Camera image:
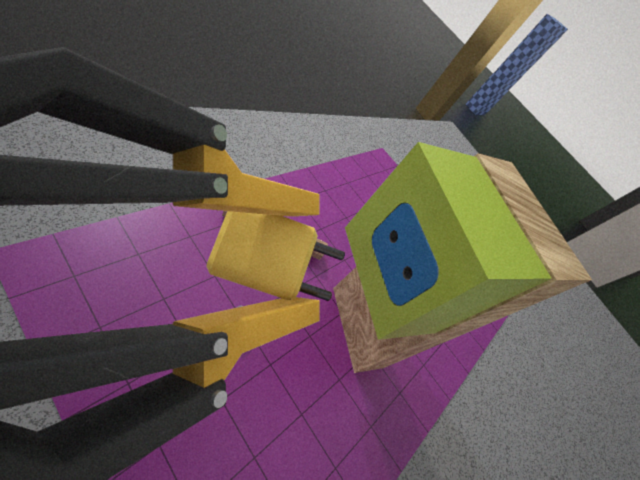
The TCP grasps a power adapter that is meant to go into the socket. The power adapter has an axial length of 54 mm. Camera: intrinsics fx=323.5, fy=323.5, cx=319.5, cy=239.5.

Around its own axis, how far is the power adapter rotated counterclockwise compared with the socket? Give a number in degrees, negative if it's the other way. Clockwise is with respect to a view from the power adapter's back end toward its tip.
-30

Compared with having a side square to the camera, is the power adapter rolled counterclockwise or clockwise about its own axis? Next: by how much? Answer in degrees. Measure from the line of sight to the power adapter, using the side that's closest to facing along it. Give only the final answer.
counterclockwise, 5 degrees

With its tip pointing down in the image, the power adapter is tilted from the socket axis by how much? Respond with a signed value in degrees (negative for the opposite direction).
18

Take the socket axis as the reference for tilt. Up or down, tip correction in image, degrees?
Up 18°

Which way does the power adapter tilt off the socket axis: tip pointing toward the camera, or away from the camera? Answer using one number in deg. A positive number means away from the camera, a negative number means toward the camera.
-16

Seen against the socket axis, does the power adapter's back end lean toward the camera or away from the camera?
away

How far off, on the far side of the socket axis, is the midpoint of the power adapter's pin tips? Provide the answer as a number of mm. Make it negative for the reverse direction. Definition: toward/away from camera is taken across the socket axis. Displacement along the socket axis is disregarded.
12.8

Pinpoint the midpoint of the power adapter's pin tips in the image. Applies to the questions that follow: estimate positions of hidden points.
(337, 276)

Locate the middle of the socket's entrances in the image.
(400, 254)

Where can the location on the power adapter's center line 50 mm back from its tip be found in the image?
(228, 237)

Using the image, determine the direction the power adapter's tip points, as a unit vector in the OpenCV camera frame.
[0.92, 0.34, 0.17]

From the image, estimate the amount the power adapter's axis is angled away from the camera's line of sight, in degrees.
75 degrees

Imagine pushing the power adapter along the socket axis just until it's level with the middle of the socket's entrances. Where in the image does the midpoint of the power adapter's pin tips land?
(382, 276)
